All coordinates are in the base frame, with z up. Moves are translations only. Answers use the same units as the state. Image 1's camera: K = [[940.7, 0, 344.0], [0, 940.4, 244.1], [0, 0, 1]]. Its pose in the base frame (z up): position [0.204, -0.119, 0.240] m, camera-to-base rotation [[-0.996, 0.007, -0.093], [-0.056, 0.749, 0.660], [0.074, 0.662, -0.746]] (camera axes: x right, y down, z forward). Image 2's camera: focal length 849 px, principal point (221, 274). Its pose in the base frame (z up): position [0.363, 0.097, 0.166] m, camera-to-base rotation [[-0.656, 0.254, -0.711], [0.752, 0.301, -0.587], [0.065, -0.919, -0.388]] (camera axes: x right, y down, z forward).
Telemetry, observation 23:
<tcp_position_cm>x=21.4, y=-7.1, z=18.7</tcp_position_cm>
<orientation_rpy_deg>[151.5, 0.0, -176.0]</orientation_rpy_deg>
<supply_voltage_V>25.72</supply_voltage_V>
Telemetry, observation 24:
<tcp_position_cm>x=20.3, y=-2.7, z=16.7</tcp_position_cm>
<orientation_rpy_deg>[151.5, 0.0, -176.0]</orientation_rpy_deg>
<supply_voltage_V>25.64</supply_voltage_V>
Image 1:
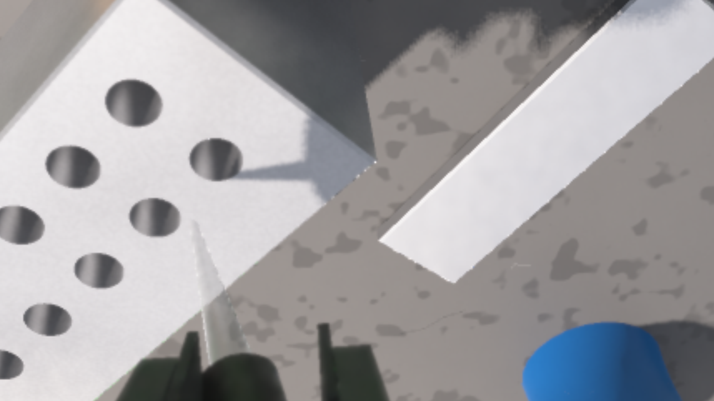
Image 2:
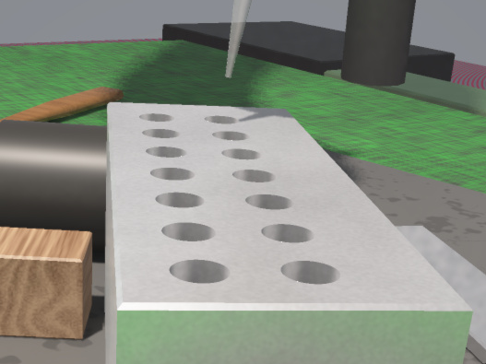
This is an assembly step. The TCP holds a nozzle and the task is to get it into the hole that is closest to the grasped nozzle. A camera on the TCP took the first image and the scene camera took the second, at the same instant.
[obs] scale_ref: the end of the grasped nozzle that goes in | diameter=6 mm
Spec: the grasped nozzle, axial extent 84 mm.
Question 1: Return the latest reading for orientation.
[151.5, 0.0, -176.0]
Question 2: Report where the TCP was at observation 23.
x=21.4, y=-7.1, z=18.7
